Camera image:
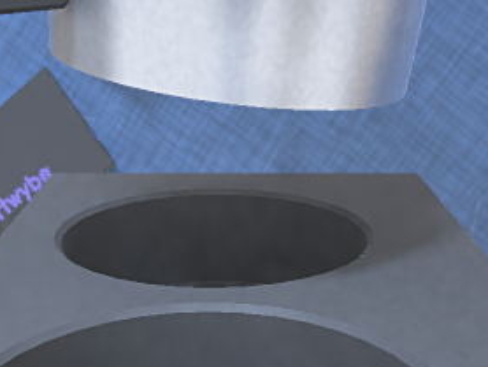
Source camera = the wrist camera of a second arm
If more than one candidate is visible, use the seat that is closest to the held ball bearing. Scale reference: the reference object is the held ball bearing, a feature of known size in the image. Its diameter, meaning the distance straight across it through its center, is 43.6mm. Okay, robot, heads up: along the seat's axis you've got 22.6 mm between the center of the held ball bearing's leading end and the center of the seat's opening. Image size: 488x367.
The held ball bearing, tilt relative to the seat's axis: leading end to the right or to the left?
Left

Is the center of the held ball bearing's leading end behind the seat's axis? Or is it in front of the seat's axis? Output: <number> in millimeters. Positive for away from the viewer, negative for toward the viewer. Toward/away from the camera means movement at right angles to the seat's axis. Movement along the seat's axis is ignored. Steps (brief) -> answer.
Leading end at (230, 64), seat at (214, 229)
Gap along the axis ≈ 22.6 mm
Pushed straight in, it lands at (231, 242)
Its miss has a component of 13.4 px toward the viewer
Scale that way ≈ 2.2 px/mm
Offset = 13.4 / 2.2 = 6.1 mm
Answer: -6.1

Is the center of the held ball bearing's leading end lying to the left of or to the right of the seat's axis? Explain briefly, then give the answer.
Leading end at (230, 64), seat at (214, 229)
Gap along the axis ≈ 22.6 mm
Pushed straight in, it lands at (231, 242)
Its miss has a component of 16.5 px to the right
Scale that way ≈ 7.03 px/mm
Offset = 16.5 / 7.03 = 2.3 mm
Answer: Right

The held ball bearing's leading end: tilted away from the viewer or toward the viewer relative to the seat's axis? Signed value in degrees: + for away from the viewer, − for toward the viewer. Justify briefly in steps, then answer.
If it were straight, the held ball bearing would be seen about 84° from end-on
It's seen about 81° from end-on
Its tail end leans 84 - 81 = 3° toward the viewer, so its leading end points away from the viewer
Answer: 3

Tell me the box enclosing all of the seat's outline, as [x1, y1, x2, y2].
[60, 190, 367, 284]

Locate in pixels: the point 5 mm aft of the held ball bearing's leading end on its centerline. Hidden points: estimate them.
(235, 19)

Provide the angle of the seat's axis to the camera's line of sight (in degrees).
73°

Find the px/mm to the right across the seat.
6.9

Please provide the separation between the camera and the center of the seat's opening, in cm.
11.5 cm

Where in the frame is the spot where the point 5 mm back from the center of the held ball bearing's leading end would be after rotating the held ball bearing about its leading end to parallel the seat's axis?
(230, 18)

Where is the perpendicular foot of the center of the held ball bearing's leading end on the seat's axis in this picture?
(211, 58)
